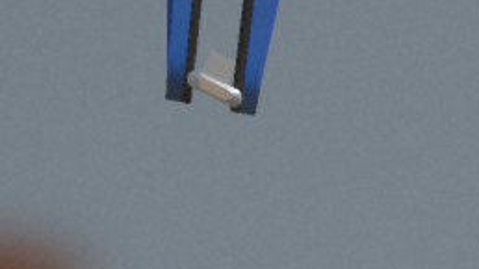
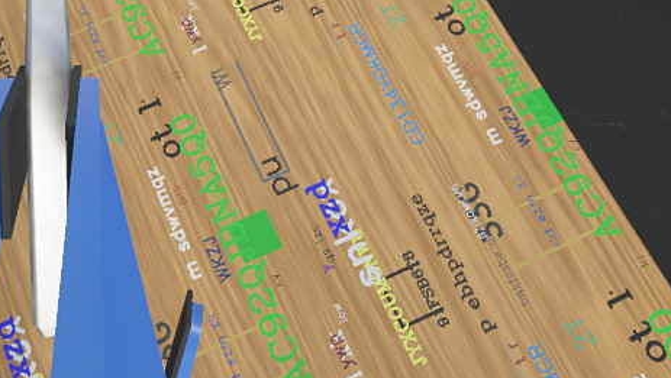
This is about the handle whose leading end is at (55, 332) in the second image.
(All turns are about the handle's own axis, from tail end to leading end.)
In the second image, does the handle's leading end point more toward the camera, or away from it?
Away
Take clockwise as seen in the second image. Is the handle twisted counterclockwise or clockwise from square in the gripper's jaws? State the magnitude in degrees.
Counterclockwise, 15.4°
